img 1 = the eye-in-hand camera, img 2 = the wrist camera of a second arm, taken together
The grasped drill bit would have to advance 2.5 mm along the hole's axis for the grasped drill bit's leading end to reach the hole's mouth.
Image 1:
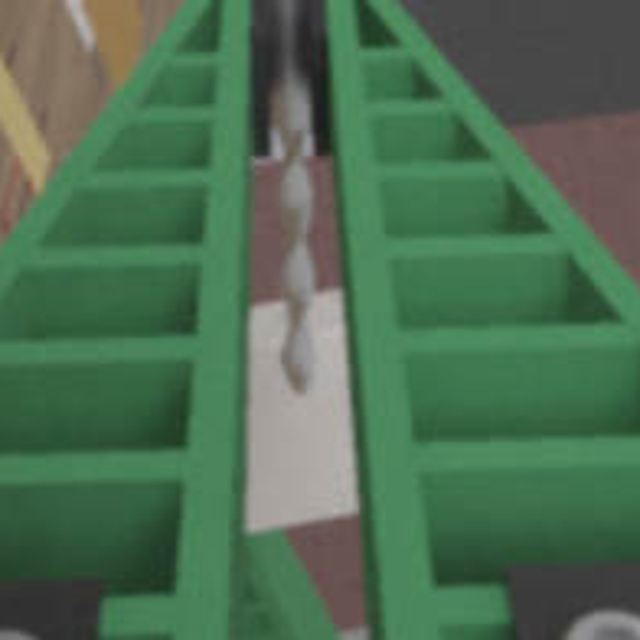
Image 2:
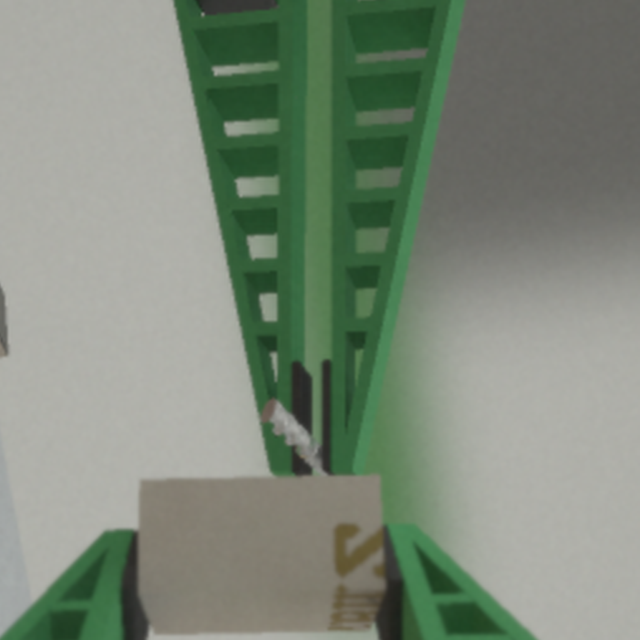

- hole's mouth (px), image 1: (288, 314)
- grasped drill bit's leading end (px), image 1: (298, 385)
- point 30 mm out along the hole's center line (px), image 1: (240, 119)
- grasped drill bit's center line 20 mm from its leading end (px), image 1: (294, 246)
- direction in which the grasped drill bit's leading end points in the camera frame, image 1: [0.02, 0.93, 0.36]
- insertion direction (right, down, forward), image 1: [0.23, 0.96, 0.18]
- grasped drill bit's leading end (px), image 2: (268, 410)
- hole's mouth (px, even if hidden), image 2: (248, 593)
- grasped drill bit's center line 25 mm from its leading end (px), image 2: (296, 436)
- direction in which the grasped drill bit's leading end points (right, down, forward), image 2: [-0.20, -0.11, -0.97]
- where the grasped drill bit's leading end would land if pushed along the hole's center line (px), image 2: (268, 405)
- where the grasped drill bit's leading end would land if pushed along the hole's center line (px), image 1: (303, 403)

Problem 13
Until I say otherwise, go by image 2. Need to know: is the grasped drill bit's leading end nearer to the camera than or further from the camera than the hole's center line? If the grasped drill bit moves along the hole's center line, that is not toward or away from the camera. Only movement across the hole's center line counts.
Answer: further

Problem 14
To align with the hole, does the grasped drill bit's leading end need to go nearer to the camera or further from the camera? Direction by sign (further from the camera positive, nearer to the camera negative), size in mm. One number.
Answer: -32.1

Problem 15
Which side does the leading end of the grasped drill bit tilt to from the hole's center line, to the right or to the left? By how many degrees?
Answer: 12° left

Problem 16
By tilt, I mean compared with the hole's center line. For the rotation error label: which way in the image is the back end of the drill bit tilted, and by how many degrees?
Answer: Right, 12°

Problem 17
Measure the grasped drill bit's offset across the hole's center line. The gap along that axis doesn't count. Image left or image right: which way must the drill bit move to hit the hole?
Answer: Image left

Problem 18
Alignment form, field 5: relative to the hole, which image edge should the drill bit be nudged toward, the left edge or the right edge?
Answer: Left edge

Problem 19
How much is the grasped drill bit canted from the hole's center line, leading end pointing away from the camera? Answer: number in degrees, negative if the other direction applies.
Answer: -10

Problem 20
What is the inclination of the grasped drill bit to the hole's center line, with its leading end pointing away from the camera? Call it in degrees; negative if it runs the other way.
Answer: -10
